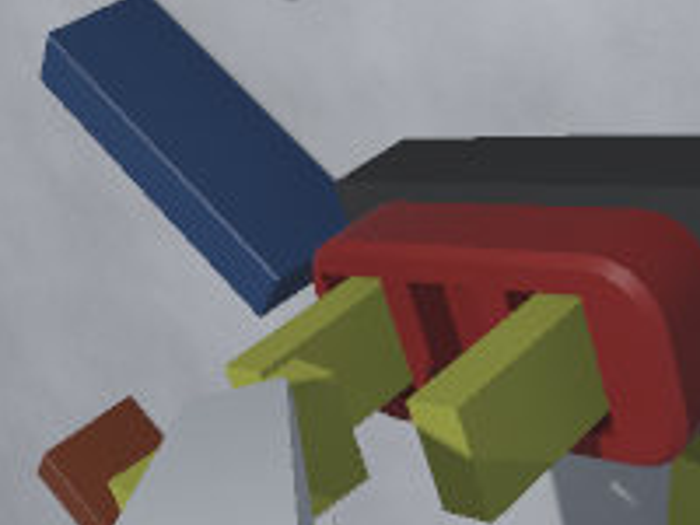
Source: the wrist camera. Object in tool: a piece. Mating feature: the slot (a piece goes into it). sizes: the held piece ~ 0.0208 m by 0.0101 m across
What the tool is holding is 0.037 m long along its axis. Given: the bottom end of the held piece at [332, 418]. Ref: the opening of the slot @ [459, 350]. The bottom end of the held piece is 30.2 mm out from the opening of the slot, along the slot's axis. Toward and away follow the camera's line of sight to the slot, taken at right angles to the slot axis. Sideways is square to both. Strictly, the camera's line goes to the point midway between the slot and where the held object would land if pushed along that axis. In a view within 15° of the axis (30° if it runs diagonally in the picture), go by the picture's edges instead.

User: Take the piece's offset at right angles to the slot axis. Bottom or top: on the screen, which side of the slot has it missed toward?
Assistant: top

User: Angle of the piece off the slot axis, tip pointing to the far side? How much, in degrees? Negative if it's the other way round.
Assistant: -6

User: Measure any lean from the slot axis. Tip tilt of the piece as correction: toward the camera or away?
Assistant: As correction, the tip should be tilted 6° away from the camera.

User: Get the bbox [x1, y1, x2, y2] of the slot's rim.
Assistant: [405, 280, 512, 419]

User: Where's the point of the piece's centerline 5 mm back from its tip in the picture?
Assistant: [309, 434]

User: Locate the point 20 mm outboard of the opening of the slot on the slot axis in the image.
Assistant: [385, 409]

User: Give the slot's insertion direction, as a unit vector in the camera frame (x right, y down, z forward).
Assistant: [0.69, -0.47, 0.55]

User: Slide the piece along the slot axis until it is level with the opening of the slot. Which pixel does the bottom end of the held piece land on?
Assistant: [448, 327]

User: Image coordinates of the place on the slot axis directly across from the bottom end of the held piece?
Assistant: [344, 442]
